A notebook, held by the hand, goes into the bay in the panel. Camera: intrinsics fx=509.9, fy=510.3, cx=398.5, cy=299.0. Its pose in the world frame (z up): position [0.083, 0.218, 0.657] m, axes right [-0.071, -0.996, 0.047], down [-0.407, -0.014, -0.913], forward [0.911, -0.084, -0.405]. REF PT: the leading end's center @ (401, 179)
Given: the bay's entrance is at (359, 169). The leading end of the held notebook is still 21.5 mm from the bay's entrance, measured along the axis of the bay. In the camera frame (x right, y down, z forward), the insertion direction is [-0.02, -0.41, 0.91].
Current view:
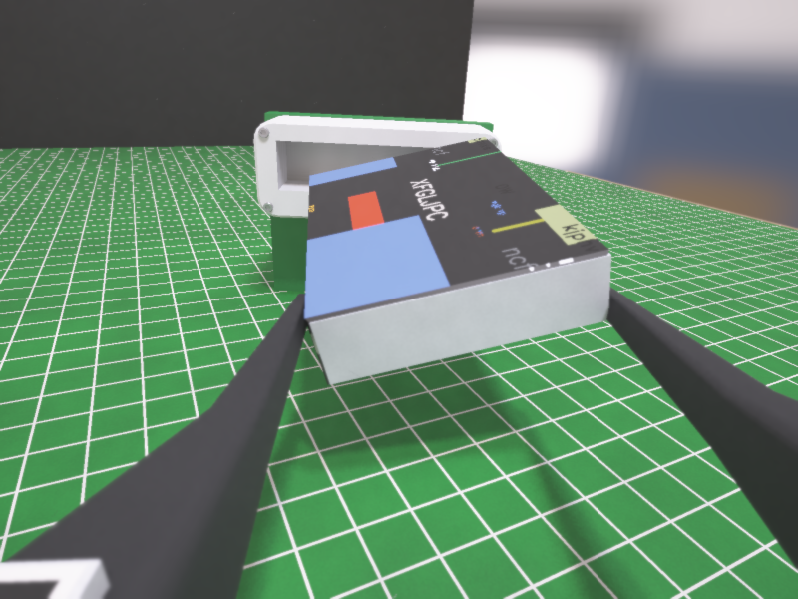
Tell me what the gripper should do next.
Tilt the notebook's tail end 6 degrees to the left and 8 degrees toward the top of the picture, pivoting on its leading end. Turn it 14 degrees clockwise, as seen from its tail end. Move the notebook 20.1 mm to the left and 1.1 mm toward the top of the picture. Then push it straight in.
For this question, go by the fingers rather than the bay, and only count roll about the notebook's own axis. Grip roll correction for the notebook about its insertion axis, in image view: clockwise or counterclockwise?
clockwise
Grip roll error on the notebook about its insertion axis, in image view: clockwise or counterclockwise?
counterclockwise
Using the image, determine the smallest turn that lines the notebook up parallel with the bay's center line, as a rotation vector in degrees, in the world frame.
[0, 7, -7]
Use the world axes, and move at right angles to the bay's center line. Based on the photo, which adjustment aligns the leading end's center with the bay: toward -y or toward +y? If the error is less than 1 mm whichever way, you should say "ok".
+y
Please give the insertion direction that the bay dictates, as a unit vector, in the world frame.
[1.00, -0.05, 0.00]
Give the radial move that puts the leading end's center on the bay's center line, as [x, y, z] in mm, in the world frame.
[0.9, 20.1, 0.2]
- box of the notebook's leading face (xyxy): [311, 138, 487, 219]
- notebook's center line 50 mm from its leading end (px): (420, 223)
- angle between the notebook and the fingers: 10 degrees
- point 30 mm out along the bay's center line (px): (356, 180)
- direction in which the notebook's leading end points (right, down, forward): [-0.14, -0.52, 0.84]
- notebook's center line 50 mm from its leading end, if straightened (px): (405, 205)
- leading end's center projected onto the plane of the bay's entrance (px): (400, 171)
